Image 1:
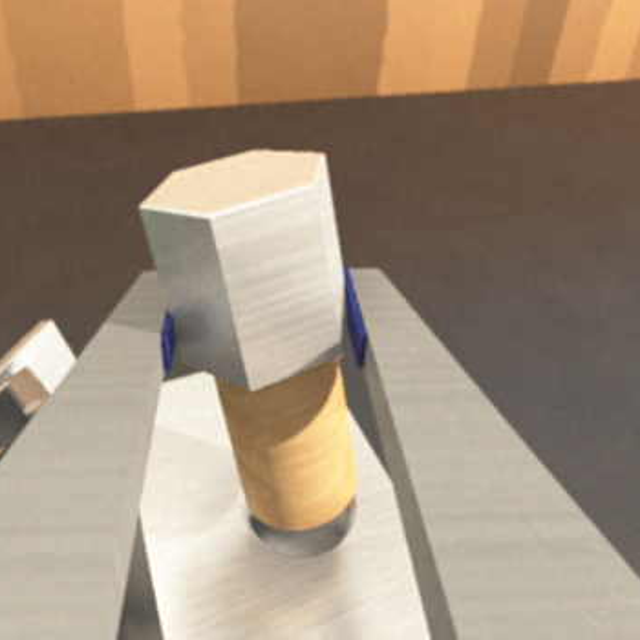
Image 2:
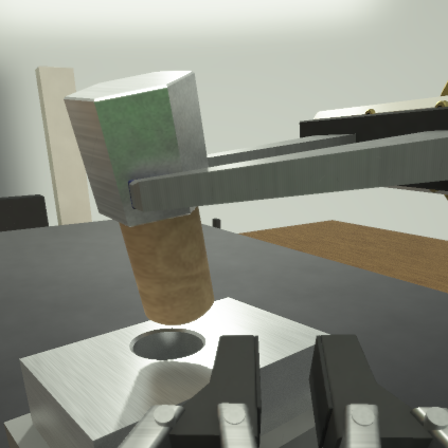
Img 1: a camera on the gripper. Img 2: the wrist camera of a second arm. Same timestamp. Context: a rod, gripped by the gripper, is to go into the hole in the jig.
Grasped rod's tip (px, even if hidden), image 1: (301, 486)
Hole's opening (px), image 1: (297, 498)
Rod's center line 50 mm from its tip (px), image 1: (259, 289)
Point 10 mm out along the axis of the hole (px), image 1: (299, 472)
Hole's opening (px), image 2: (167, 342)
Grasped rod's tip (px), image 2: (180, 307)
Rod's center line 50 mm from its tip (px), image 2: (148, 169)
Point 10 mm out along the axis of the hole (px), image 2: (166, 317)
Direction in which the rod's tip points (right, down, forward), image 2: [0.16, 0.80, 0.58]
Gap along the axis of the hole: 12.9 mm
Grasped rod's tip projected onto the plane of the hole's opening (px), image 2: (182, 340)
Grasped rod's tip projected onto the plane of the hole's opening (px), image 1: (299, 519)
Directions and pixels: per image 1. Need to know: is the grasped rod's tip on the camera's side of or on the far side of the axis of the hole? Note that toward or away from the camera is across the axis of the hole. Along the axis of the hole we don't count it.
Camera's side
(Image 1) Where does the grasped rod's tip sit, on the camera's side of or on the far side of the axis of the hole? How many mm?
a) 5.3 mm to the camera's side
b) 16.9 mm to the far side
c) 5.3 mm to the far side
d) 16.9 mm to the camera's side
a
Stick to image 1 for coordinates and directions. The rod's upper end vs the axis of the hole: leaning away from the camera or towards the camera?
Away
